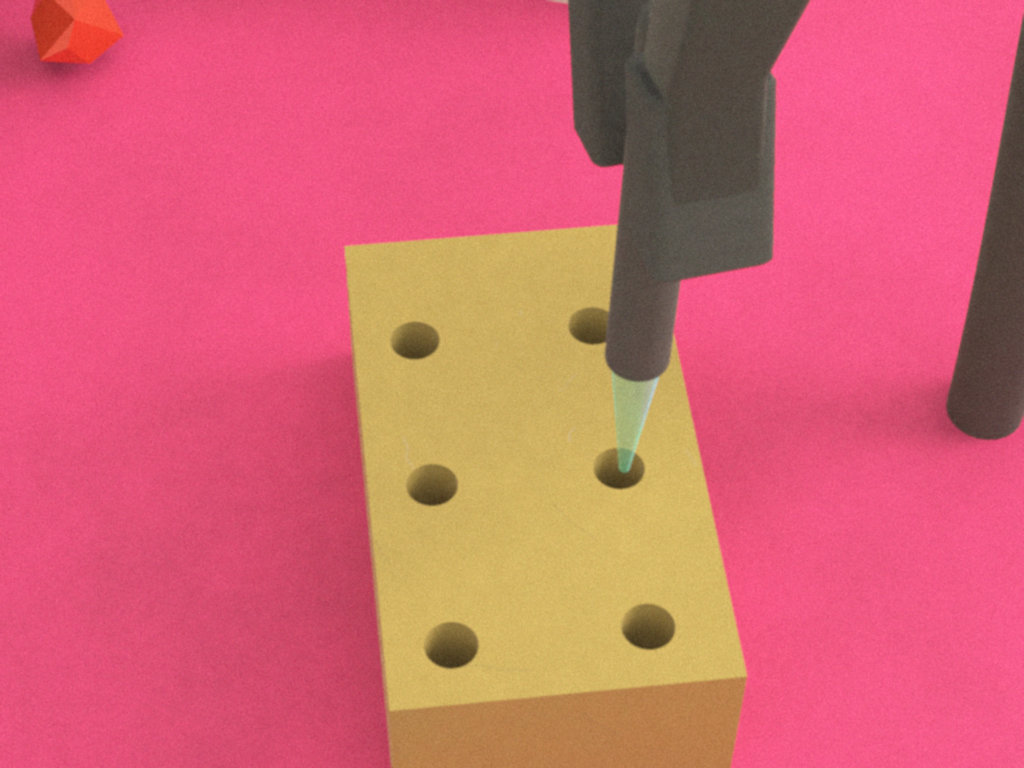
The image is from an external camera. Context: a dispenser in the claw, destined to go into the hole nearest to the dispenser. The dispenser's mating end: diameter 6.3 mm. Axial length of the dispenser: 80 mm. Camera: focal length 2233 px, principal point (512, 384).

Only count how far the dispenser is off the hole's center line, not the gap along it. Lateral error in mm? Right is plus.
0.6 mm

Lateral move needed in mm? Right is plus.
-0.6 mm

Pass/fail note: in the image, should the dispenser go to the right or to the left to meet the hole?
To the left

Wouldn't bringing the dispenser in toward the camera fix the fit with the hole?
No

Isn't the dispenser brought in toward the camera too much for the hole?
Yes

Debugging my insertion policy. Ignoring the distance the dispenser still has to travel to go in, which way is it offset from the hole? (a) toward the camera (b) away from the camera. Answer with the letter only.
a

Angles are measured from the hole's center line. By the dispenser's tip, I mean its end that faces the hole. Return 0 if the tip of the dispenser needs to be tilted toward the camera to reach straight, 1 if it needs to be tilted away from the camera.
0
